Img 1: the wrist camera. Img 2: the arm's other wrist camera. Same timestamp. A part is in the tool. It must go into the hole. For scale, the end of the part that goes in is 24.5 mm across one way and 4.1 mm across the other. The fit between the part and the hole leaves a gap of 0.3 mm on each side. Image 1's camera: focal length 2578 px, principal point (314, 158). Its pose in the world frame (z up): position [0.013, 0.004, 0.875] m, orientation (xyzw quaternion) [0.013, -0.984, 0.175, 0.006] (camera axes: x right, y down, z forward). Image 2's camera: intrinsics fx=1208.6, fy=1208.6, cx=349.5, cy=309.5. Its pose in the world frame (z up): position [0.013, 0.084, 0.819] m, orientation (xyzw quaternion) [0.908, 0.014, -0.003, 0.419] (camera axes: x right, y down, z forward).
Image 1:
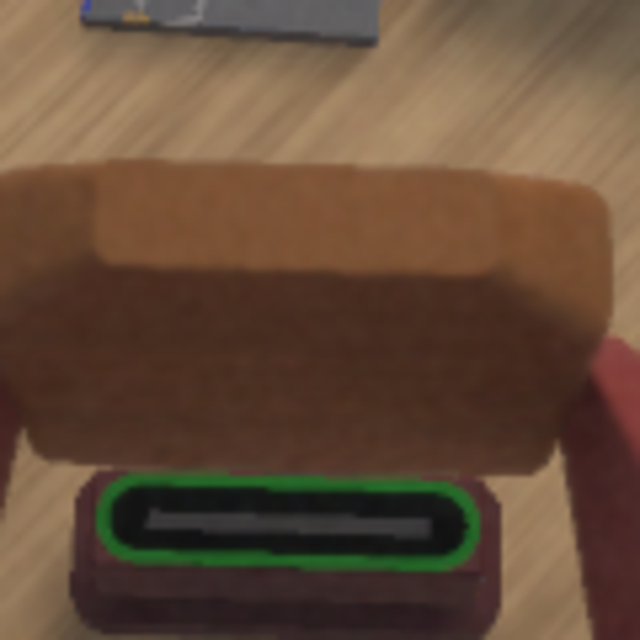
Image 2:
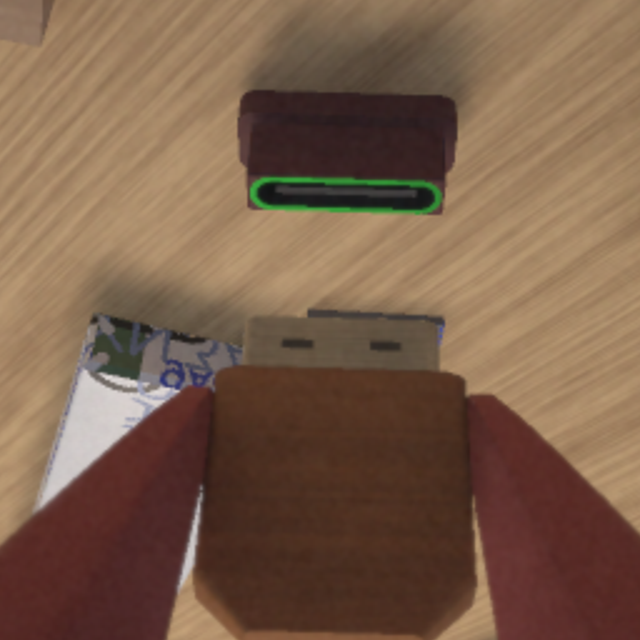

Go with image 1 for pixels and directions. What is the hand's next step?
It's lined up and straight, so push it straight in.
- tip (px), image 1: (290, 440)
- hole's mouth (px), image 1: (288, 521)
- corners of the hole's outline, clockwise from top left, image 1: (113, 483), (464, 493), (464, 559), (110, 549)
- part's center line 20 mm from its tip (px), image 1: (293, 351)
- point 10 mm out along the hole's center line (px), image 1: (289, 489)
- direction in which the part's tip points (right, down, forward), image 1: [-0.02, 0.34, 0.94]
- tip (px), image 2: (342, 327)
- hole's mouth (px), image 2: (345, 195)
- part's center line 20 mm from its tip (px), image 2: (338, 460)
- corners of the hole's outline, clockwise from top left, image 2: (257, 180), (434, 186), (432, 210), (258, 205)
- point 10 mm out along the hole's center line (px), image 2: (344, 247)
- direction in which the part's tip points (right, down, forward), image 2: [0.02, -0.76, 0.65]
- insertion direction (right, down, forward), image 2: [0.02, -0.76, 0.65]
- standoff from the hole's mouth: 24.0 mm
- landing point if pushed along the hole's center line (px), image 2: (345, 195)
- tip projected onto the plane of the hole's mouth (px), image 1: (288, 522)
